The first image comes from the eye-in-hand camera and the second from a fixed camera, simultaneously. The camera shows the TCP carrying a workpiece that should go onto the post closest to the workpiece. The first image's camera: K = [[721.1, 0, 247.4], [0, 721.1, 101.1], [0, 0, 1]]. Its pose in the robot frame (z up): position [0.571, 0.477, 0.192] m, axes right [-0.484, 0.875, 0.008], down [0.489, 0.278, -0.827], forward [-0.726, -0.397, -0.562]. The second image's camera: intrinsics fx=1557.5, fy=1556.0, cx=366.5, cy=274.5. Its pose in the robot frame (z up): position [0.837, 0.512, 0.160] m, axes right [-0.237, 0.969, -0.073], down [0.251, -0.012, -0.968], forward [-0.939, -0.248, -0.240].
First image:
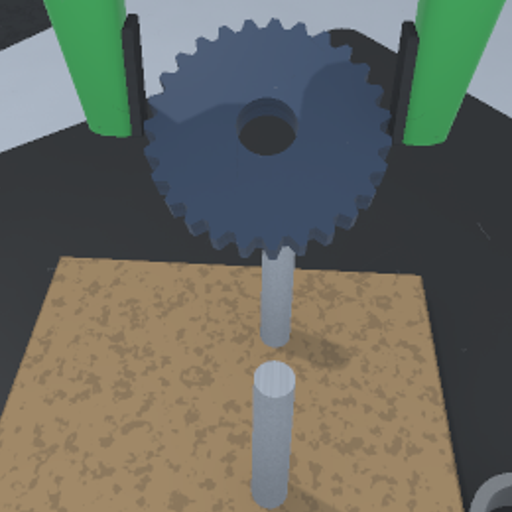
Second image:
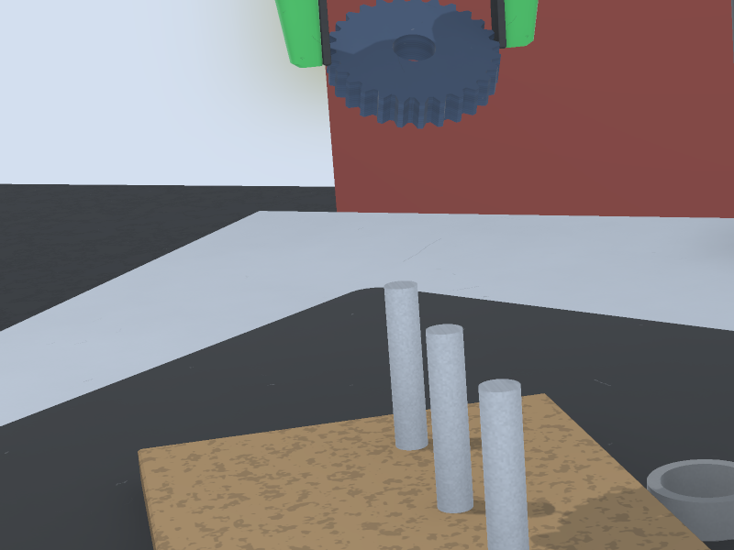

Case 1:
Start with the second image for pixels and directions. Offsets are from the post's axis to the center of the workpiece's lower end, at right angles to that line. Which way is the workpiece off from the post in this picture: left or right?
left

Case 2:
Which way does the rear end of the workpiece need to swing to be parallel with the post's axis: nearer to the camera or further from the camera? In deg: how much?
further, 31.7 degrees

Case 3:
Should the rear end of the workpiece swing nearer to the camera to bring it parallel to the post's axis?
no

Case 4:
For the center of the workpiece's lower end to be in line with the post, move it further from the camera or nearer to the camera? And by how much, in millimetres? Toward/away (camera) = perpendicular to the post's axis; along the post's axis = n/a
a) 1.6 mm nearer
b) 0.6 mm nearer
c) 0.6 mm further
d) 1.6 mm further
a

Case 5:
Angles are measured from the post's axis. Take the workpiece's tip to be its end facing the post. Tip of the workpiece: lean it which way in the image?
Right

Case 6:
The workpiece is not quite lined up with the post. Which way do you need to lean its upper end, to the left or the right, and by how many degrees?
To the left, 6.5°
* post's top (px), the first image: x=274, y=378
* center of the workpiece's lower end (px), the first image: x=267, y=142
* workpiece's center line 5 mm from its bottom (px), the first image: x=267, y=131
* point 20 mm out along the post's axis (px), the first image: x=277, y=317
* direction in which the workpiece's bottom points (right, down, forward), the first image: [0.03, 0.40, 0.92]
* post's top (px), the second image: x=444, y=329
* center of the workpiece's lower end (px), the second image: x=412, y=73
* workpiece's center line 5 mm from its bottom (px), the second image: x=413, y=55
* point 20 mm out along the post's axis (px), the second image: x=438, y=248
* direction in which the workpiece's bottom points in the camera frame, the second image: [-0.04, 0.70, 0.71]
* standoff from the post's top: 61.6 mm
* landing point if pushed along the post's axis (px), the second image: x=429, y=328
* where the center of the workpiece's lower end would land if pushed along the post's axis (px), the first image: x=260, y=368
